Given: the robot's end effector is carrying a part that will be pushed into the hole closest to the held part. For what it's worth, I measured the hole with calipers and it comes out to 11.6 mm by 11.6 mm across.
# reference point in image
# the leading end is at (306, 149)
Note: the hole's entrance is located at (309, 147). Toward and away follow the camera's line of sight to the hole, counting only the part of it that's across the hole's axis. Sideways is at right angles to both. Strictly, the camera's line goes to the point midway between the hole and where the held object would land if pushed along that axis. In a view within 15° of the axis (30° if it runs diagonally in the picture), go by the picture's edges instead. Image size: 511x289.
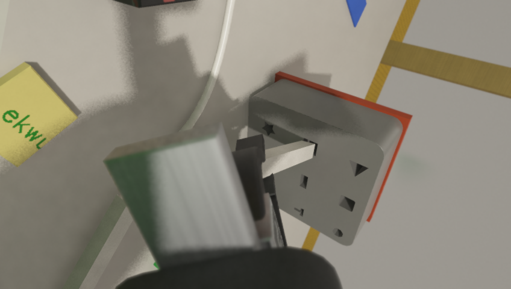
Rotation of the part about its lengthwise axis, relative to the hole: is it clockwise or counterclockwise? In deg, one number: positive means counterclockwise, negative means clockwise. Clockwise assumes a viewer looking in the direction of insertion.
8

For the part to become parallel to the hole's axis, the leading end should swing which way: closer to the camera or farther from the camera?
closer

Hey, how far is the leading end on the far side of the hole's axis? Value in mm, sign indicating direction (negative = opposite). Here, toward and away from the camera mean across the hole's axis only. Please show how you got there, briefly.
Leading end at (306, 149), hole at (309, 147)
Gap along the axis ≈ 3.6 mm
Pushed straight in, it lands at (309, 146)
Its miss has a component of 0.1 px farther from the camera
Scale that way ≈ 1.0 px/mm
Offset = 0.1 / 1.0 = 0.1 mm
Final answer: 0.1

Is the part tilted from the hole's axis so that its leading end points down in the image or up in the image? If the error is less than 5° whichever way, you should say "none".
down
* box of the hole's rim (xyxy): [301, 137, 317, 156]
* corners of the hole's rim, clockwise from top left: (303, 137), (317, 143), (315, 156), (301, 150)
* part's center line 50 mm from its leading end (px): (276, 159)
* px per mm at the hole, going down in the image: 1.4
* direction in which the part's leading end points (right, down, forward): [0.50, -0.11, 0.86]
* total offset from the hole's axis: 0.3 mm
